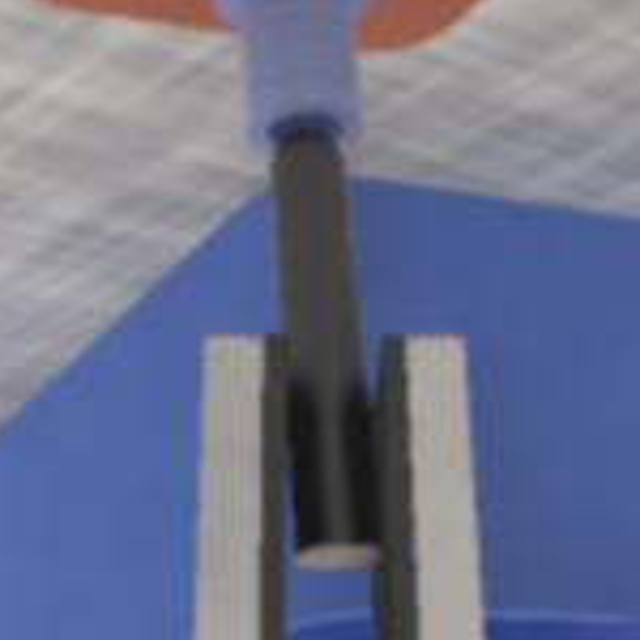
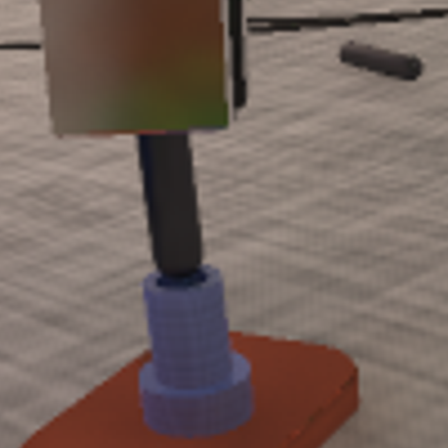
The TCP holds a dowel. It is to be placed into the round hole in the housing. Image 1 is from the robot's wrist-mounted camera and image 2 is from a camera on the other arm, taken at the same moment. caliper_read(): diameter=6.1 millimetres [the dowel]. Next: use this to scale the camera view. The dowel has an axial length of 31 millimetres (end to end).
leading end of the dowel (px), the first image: [305, 132]
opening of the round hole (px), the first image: [305, 130]
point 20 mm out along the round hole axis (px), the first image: [325, 386]
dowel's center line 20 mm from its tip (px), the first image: [325, 389]
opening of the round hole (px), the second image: [181, 278]
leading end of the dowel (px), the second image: [180, 277]
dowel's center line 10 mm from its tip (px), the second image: [170, 197]
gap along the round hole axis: 0.2 mm
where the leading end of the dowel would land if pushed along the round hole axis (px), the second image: [181, 278]
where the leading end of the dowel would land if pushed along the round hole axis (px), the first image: [304, 131]
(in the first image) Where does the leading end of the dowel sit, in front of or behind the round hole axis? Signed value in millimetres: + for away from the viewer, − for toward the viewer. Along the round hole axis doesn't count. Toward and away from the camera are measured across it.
0.1
